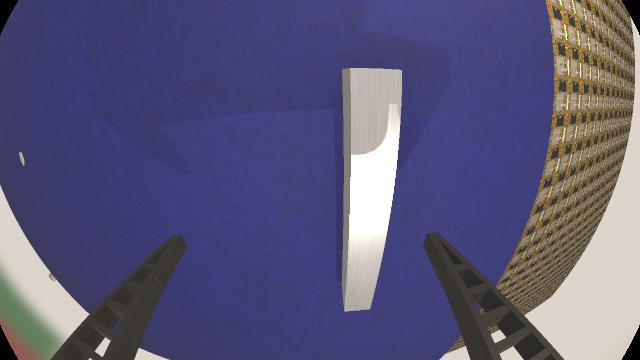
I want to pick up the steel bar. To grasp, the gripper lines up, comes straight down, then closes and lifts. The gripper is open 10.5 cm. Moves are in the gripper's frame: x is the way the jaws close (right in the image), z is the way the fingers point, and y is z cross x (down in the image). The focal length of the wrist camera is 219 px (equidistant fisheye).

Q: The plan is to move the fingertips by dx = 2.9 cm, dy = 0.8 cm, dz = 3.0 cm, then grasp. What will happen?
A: It's held firmly, and lifts cleanly.

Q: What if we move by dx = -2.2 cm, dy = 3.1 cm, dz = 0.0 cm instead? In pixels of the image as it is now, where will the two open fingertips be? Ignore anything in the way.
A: (175, 276) and (365, 287)

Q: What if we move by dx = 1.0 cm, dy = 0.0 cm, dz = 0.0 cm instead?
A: (201, 242) and (443, 237)

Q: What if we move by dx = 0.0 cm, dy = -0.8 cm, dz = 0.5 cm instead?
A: (183, 219) and (424, 217)

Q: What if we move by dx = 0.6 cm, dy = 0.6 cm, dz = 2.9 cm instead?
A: (220, 215) and (411, 211)

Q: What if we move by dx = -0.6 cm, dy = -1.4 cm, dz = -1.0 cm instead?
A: (151, 229) and (430, 231)
